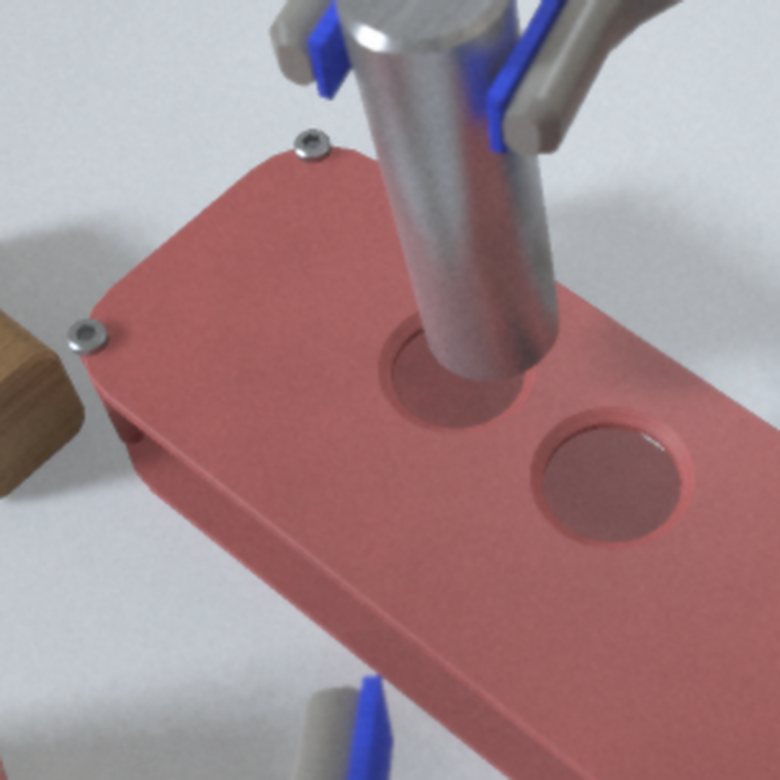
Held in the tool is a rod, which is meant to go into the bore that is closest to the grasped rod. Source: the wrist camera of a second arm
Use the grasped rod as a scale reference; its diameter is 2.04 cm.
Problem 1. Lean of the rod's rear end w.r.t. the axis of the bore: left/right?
left
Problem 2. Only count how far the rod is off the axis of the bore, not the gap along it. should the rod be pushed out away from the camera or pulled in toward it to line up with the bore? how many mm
pushed out away from the camera, 3.4 mm
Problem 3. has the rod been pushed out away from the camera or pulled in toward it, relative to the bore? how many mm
pulled in toward the camera, 3.4 mm
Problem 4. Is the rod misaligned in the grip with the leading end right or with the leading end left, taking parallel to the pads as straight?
right
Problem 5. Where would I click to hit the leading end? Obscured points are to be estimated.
(493, 328)
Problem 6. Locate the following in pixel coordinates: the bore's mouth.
(457, 366)
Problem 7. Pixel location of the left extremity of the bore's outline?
(390, 371)
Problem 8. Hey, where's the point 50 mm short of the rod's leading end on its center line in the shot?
(442, 80)
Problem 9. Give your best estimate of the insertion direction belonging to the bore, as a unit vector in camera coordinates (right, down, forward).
[0.01, 0.43, 0.90]
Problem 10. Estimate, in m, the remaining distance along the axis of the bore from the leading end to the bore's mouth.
0.0138 m
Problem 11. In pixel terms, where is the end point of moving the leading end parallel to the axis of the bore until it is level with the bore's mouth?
(497, 380)
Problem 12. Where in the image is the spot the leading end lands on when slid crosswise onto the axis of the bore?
(452, 313)
